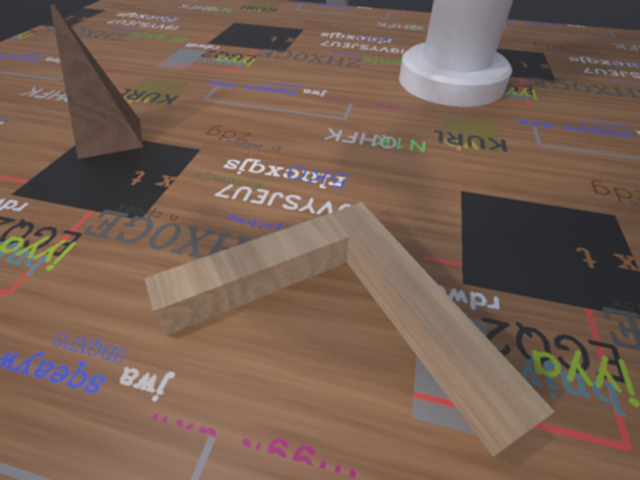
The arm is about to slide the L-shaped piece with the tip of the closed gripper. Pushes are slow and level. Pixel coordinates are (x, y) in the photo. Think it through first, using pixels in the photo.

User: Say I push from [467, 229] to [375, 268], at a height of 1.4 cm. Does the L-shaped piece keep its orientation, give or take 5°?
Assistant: Center of mass: [342, 288]
The line of the push goes through the center of mass.
That leaves almost no lever to turn it.
Answer: Yes
